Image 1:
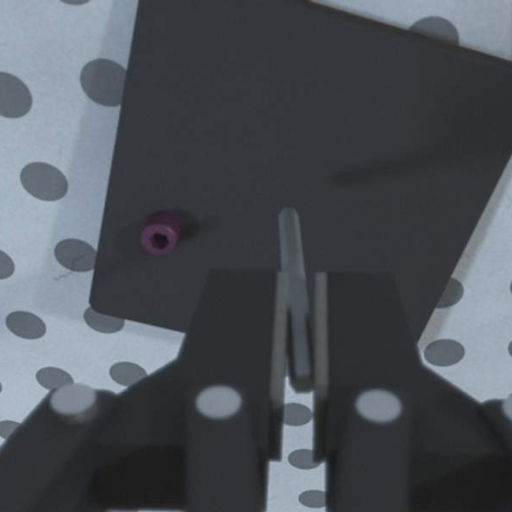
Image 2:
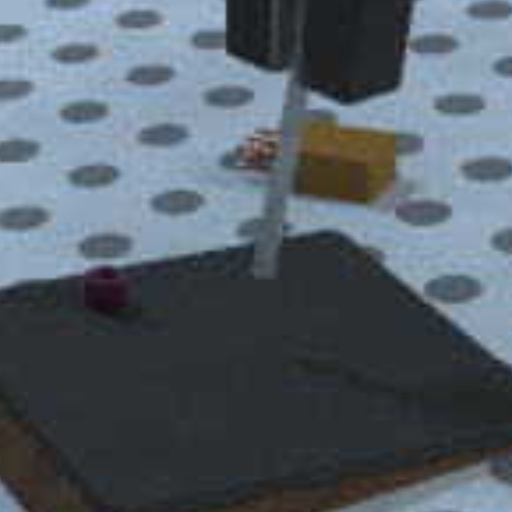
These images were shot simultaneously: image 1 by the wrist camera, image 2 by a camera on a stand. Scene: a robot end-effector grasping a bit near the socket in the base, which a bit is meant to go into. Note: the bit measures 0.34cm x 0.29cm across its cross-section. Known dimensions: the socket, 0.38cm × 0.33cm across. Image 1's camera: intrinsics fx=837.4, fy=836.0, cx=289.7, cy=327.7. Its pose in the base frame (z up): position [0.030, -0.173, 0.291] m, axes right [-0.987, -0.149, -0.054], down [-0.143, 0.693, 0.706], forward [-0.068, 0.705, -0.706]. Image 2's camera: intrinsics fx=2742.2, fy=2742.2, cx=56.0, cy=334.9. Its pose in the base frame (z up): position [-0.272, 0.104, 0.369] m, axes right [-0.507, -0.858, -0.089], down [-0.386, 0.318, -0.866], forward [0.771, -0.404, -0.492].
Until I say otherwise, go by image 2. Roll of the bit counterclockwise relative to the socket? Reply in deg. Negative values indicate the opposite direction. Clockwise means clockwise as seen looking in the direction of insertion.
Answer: 15
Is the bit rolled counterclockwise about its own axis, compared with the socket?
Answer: yes
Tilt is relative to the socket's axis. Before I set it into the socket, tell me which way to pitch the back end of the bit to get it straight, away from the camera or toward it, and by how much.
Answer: Toward the camera by 2°
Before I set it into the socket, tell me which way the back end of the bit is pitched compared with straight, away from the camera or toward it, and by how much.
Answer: Away from the camera by 2°
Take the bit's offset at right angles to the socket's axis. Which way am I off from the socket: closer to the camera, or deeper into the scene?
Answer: Closer to the camera.
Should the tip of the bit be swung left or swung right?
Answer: It should be swung right.
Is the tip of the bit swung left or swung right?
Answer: It's swung left.
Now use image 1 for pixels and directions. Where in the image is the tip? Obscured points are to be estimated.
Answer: (288, 215)
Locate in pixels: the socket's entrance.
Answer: (159, 241)
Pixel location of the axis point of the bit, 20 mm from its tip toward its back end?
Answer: (293, 271)
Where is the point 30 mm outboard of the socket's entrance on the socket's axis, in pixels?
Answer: (131, 347)
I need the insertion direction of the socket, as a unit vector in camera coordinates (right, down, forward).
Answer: [0.02, -0.63, 0.78]
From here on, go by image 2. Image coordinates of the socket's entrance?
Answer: (106, 273)
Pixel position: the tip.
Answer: (262, 276)
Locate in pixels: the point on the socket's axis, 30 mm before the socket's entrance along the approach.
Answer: (110, 88)
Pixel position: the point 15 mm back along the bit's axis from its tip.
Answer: (280, 181)
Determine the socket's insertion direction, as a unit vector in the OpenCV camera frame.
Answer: [-0.01, 0.89, 0.46]
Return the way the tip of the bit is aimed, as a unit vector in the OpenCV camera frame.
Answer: [-0.14, 0.89, 0.43]
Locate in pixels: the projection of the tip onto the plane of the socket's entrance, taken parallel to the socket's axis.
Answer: (260, 312)
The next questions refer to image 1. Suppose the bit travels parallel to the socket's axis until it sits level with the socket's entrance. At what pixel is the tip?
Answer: (289, 197)
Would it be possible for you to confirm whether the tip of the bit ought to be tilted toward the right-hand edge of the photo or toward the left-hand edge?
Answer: It ought to be tilted toward the right-hand edge.
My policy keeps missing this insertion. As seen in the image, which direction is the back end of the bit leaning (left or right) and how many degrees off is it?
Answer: Right, 2 degrees
